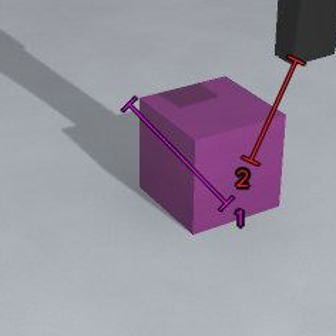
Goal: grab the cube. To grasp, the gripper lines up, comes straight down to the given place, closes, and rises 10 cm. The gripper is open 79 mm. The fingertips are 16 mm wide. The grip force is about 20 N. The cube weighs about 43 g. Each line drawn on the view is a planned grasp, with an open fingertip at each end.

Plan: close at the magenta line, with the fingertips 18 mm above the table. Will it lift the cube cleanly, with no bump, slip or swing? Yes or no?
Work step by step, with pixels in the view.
Open fingertips: (129, 104) and (226, 203)
Way in: clear.
The fingers overlap it by 18 mm from their tips.
Width at the pads: 36 mm
Once gripped, the pads press on it head-on.
Weight: about 43 g
Center of mass: (209, 152), 12 mm horizontally from the middle of where it's gripped
The pads can hold that.
Answer: Yes
